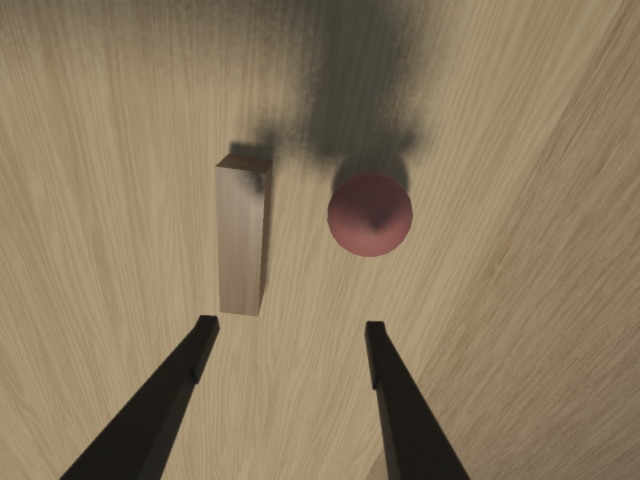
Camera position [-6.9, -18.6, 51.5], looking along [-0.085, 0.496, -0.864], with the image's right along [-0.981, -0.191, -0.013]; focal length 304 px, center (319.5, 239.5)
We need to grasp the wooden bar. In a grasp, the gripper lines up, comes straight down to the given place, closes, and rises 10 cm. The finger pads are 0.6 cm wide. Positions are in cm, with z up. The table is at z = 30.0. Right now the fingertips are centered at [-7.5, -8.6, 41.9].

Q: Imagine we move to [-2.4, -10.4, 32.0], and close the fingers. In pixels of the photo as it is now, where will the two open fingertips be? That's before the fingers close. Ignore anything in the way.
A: [188, 183] and [283, 187]

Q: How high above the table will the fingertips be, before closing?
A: 2.0 cm

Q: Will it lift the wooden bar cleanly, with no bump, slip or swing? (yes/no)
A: yes

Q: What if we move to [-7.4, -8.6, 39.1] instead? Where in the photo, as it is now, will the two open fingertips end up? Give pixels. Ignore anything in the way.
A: [233, 282] and [357, 286]

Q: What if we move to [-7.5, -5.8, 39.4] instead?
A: [231, 324] and [346, 328]
